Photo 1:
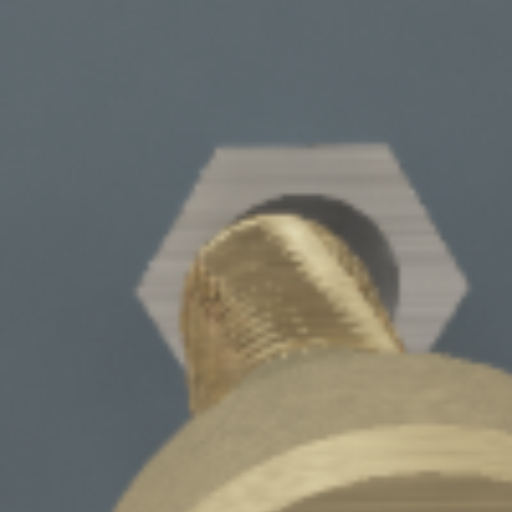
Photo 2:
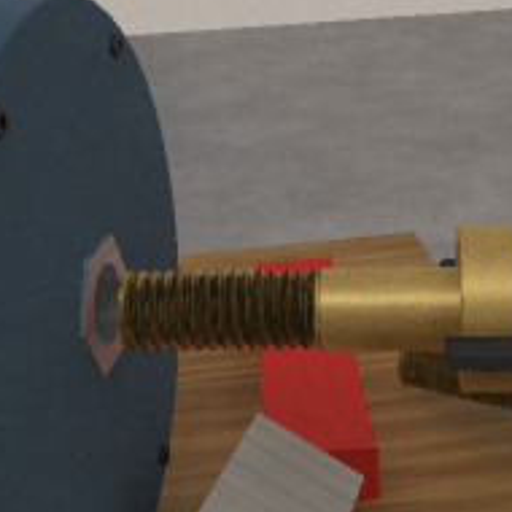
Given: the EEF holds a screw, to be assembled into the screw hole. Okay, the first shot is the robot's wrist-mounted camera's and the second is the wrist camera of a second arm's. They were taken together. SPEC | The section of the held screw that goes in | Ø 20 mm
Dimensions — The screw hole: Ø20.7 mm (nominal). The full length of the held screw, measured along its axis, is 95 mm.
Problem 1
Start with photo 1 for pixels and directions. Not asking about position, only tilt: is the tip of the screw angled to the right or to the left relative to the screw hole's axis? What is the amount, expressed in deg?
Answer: left, 2°

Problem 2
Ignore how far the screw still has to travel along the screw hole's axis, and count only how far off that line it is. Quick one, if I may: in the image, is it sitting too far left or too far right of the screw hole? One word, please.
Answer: left

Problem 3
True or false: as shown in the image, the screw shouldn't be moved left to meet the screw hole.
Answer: True

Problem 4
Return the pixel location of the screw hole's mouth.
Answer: [301, 289]

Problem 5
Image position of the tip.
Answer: [273, 304]

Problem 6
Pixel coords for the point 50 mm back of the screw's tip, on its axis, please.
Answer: [328, 475]

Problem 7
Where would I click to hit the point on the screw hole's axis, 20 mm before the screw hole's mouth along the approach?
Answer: [314, 343]

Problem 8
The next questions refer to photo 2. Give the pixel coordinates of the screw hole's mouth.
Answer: [108, 304]

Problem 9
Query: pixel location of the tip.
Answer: [127, 310]

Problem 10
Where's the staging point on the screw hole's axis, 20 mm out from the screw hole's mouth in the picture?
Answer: [187, 305]

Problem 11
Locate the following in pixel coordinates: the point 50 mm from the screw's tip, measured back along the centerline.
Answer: [334, 309]

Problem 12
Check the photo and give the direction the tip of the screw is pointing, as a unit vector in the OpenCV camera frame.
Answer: [-0.99, 0.02, 0.13]

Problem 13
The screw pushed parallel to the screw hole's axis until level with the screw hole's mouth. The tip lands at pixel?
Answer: [104, 310]

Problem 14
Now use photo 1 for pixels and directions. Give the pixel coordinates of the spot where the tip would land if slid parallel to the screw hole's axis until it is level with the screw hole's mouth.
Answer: [271, 290]

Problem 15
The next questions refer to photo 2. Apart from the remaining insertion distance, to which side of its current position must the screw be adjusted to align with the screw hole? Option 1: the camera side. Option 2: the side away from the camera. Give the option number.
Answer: 2

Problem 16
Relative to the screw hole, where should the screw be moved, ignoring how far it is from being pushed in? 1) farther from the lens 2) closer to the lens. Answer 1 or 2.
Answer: 1
